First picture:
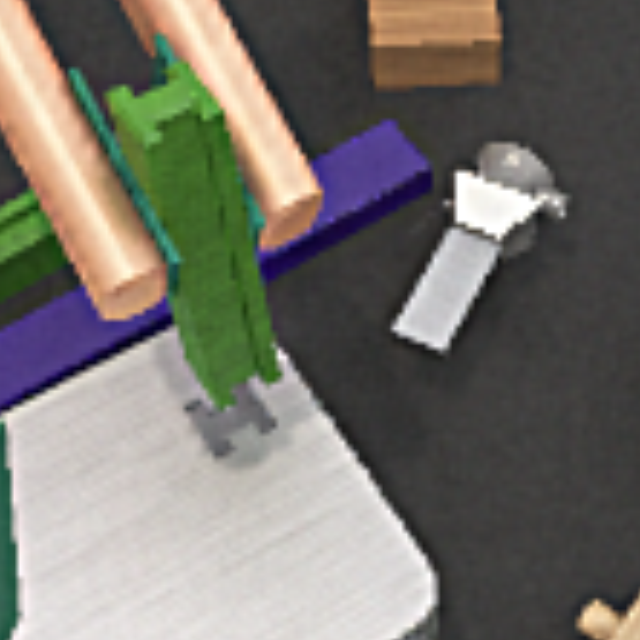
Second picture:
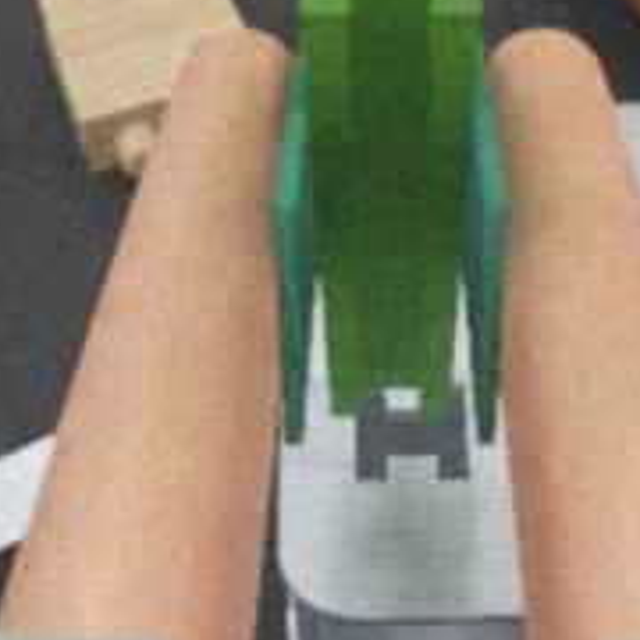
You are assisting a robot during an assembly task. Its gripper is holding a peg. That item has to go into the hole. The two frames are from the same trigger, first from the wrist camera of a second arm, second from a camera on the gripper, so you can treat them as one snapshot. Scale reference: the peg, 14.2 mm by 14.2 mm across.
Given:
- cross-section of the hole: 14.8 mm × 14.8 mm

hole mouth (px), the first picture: (230, 416)
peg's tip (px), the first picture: (235, 373)
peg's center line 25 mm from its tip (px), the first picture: (214, 295)
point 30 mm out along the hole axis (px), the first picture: (213, 341)
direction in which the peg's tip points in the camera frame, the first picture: [0.07, 0.58, 0.81]
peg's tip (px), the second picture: (390, 369)
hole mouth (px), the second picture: (411, 432)
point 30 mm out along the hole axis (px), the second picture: (416, 298)
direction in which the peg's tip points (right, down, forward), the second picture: [-0.02, 0.68, 0.73]
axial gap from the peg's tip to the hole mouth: 15.2 mm
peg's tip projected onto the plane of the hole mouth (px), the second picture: (388, 432)
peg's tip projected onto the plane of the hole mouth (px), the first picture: (243, 409)
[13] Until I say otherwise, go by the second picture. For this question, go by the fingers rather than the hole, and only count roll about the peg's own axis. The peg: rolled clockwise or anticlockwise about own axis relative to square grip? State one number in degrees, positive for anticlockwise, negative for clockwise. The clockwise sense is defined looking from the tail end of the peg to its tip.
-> 0
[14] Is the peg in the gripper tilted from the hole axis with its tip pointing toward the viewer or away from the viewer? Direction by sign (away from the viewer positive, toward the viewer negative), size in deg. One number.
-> +6
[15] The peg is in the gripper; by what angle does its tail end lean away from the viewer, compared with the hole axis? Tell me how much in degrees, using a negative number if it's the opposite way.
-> -6
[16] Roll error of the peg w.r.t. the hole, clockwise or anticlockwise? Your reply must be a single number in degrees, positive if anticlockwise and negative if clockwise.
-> -1
